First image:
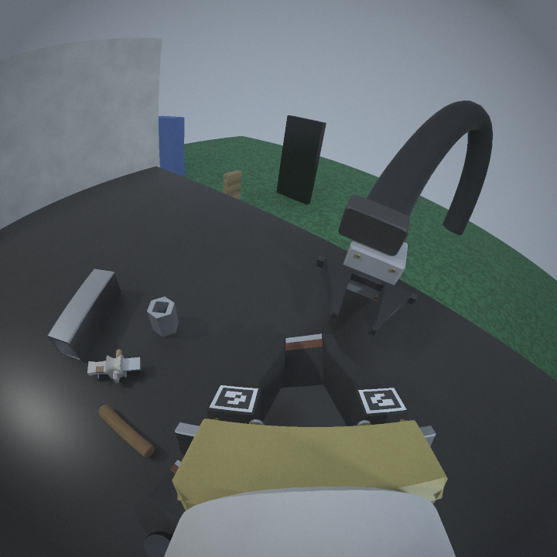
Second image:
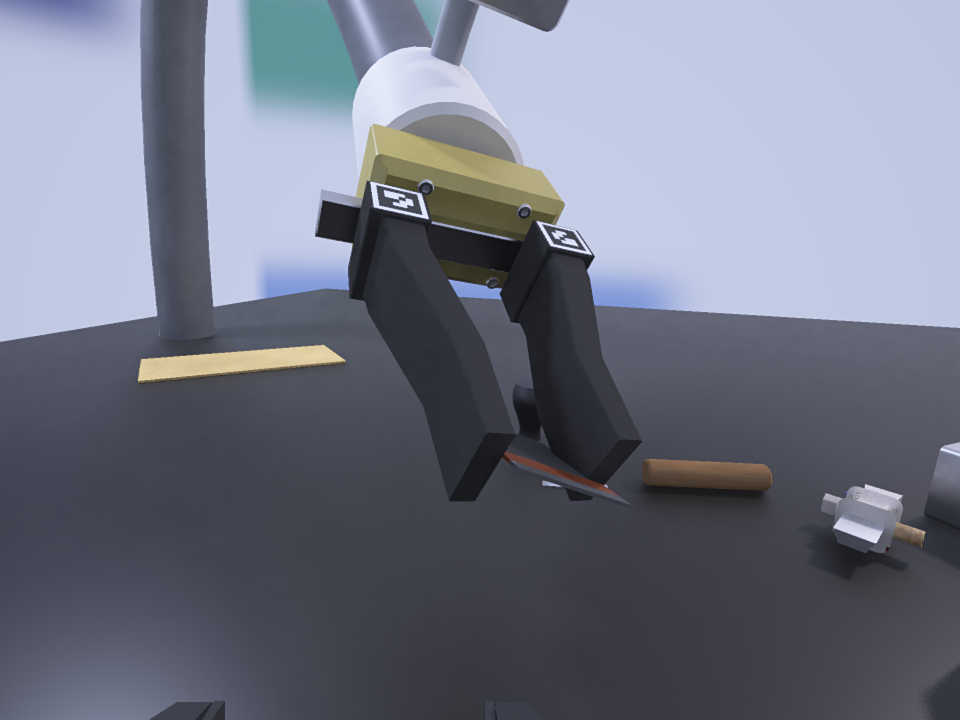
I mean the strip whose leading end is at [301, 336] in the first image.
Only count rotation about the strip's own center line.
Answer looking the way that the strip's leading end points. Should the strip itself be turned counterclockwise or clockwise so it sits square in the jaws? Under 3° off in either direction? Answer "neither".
Clockwise
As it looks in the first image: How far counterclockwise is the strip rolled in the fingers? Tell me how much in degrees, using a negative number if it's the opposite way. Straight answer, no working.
+15
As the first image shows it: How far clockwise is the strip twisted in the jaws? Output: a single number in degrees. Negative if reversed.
-15
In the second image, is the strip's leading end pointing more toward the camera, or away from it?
Toward
